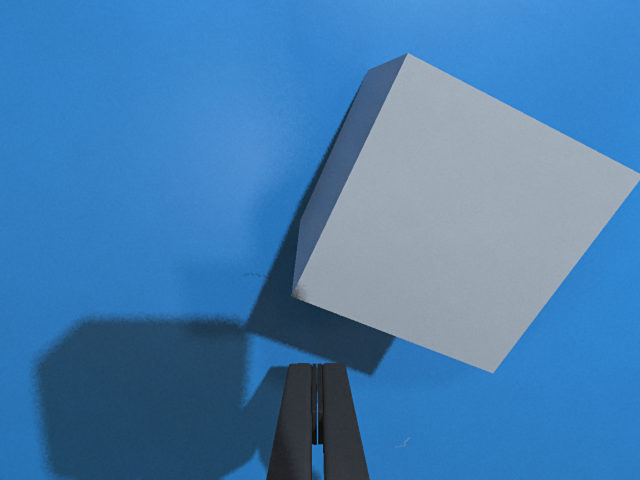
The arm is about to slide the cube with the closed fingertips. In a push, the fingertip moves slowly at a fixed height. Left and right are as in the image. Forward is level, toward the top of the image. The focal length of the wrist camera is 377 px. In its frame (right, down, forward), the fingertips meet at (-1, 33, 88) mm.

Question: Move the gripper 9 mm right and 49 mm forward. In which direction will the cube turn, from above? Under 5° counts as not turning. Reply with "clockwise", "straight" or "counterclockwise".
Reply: clockwise

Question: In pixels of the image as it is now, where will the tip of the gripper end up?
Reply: (365, 167)
